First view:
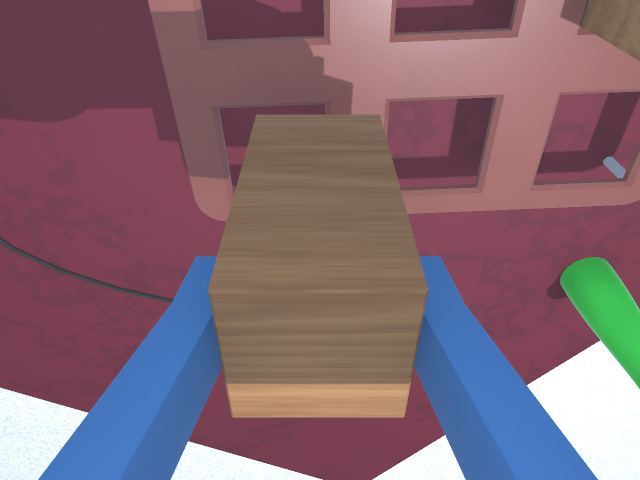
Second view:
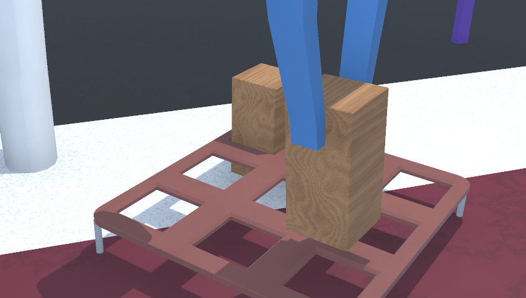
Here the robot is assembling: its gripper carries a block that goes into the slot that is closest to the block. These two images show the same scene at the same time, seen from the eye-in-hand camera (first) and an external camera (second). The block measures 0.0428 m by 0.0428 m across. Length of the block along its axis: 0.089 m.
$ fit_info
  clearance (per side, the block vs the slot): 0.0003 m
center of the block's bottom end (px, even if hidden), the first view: [318, 168]
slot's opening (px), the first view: [276, 156]
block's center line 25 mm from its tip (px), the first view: [318, 204]
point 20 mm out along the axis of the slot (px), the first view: [274, 181]
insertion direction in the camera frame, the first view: [-0.03, -0.63, 0.78]
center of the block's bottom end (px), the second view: [333, 224]
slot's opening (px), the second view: [329, 277]
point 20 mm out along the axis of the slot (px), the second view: [331, 250]
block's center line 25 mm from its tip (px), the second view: [334, 189]
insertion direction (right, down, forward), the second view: [-0.03, 0.89, 0.46]
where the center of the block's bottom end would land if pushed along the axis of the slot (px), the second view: [330, 258]
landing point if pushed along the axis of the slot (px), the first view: [316, 136]
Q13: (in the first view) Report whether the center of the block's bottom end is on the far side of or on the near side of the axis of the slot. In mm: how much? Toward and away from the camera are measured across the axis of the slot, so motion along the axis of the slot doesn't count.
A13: 9.9 mm to the near side
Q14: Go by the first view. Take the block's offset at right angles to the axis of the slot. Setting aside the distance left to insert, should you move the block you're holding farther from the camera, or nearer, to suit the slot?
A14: Farther
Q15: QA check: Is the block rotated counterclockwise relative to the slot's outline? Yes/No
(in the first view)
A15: No
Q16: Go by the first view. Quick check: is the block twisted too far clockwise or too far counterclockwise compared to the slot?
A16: clockwise
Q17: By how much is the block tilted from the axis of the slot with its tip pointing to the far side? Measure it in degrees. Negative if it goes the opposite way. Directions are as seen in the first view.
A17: +3
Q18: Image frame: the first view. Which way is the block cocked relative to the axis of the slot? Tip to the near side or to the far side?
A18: far side
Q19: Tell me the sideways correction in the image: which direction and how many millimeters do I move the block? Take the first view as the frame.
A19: Left, 16.8 mm
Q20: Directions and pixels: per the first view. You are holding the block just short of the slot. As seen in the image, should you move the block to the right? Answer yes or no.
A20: No
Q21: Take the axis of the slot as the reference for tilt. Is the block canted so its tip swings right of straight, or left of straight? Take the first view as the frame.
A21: Right
